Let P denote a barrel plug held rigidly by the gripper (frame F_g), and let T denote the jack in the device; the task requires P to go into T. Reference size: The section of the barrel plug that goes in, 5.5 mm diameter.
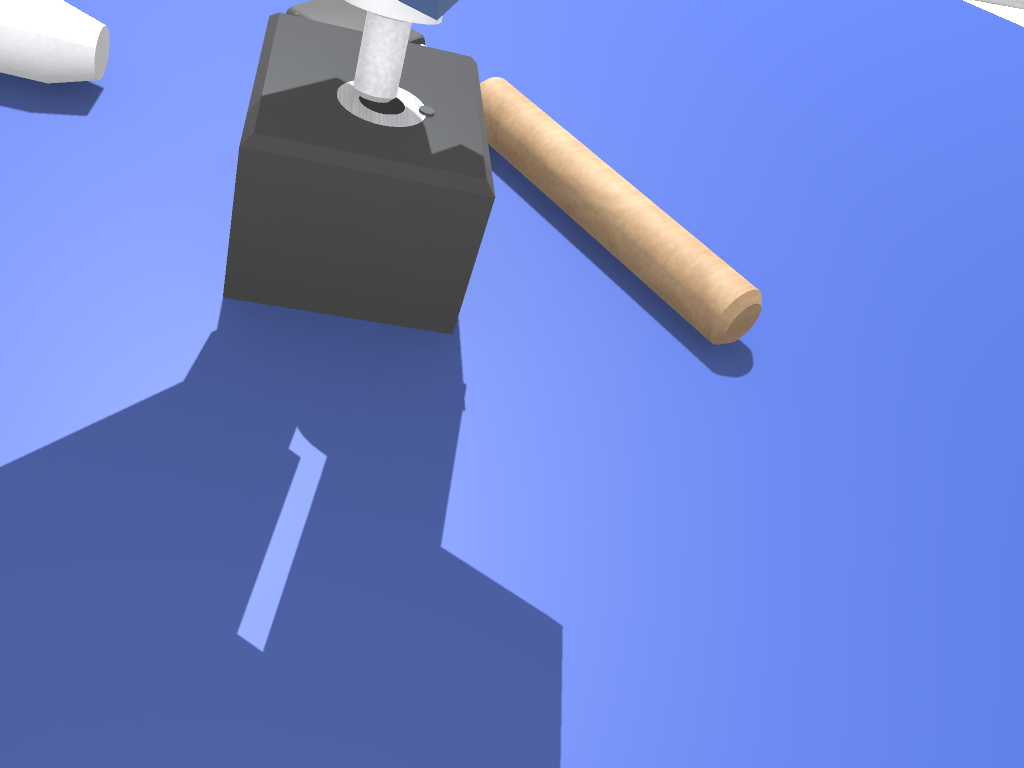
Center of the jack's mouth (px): (382, 102)
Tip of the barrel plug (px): (373, 97)
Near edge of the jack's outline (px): (380, 113)
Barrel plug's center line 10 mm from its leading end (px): (389, 16)
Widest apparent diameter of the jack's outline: 47 px
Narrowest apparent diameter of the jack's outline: 21 px
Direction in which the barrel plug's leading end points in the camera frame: [-0.26, 0.84, 0.48]
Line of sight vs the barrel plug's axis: 75°
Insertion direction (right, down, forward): [-0.27, 0.72, 0.64]

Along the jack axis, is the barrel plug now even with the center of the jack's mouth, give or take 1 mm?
Yes
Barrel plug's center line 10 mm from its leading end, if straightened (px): (389, 21)
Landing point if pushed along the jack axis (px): (372, 101)

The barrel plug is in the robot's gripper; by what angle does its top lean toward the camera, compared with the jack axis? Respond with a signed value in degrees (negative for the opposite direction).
-12

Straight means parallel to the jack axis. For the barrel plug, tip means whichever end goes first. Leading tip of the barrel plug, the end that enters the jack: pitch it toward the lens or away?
Away
